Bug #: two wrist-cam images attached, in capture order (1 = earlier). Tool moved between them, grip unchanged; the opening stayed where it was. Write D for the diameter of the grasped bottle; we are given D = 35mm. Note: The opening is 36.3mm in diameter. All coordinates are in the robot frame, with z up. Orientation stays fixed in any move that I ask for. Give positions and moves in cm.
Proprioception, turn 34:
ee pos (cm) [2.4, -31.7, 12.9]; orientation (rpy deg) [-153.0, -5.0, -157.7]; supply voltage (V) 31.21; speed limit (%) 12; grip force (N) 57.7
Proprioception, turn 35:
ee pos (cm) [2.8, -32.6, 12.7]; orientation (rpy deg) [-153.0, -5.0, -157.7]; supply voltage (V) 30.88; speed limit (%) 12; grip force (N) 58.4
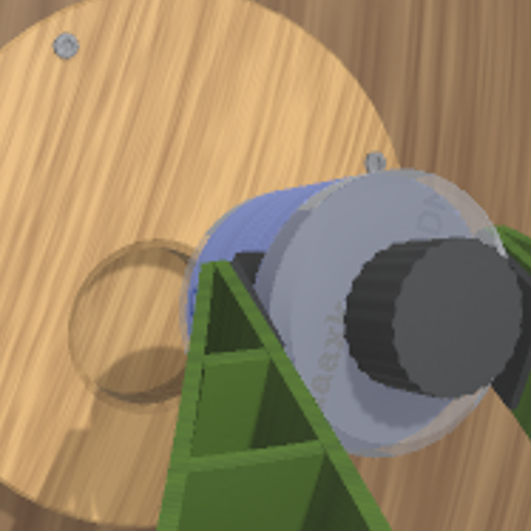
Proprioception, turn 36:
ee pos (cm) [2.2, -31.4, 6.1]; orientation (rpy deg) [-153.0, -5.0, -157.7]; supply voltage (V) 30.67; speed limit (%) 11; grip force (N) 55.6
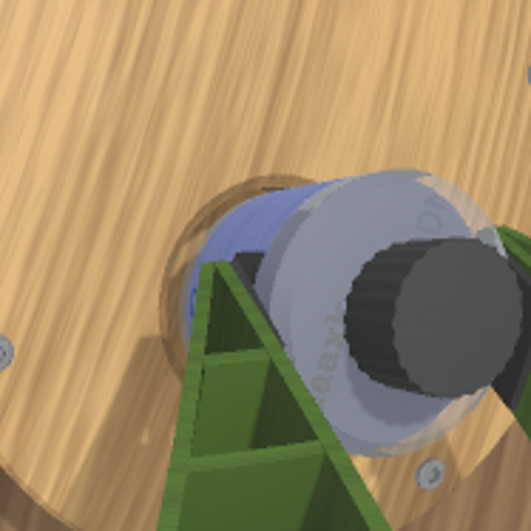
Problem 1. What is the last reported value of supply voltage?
30.67 V
